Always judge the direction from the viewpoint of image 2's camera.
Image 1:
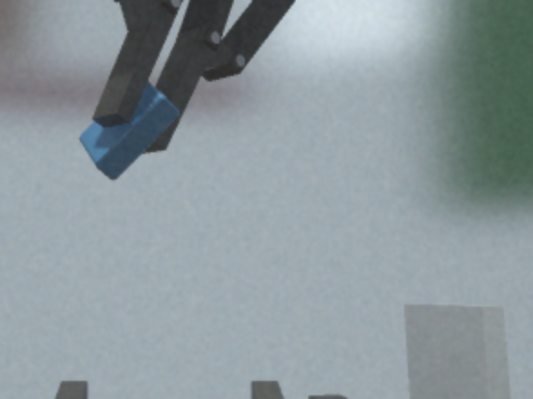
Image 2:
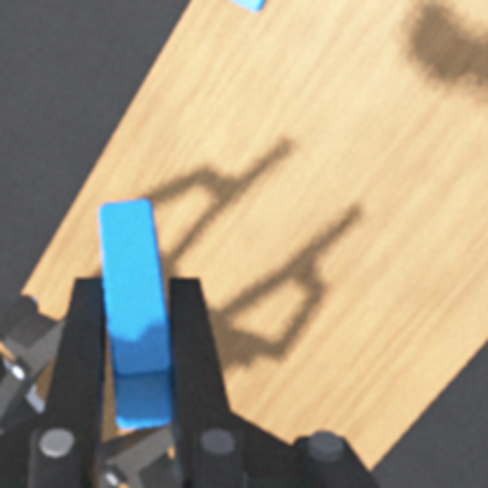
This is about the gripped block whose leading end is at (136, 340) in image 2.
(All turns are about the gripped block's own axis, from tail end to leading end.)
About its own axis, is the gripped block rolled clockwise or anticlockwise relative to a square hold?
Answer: anticlockwise
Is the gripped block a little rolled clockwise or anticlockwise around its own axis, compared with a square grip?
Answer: anticlockwise
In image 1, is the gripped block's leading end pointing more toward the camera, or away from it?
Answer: toward
